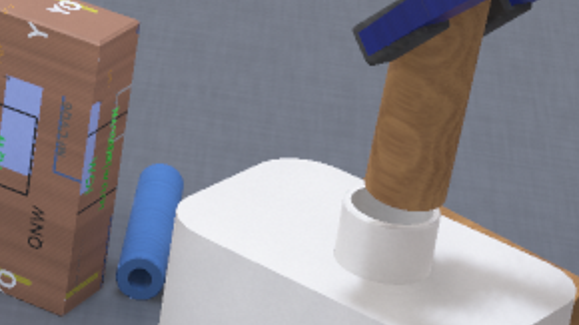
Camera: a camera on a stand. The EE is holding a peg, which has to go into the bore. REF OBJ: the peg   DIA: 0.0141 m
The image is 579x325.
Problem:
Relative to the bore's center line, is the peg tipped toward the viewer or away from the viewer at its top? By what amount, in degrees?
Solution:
Toward, 5 degrees

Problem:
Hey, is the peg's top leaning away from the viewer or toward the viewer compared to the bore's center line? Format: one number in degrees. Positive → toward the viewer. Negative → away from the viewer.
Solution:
5

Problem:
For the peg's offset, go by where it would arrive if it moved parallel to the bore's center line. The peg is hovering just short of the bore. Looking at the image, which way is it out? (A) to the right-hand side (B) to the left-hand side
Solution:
A

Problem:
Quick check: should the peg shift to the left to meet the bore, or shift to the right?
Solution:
It should shift to the left.

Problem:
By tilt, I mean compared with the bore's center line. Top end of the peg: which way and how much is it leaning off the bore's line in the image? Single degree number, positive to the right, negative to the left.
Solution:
2°

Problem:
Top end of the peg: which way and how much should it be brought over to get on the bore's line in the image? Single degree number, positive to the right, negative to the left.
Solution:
-2°

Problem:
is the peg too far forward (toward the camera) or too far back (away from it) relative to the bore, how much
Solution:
too far forward, 13 mm

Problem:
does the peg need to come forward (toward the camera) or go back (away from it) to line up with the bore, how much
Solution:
back, 13 mm
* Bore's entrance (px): (392, 205)
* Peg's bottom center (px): (405, 189)
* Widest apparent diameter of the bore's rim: 84 px
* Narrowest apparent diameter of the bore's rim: 36 px
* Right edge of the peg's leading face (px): (446, 198)
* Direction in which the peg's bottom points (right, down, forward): [-0.12, 0.90, 0.42]
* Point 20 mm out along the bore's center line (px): (410, 102)
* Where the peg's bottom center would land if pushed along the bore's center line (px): (396, 239)
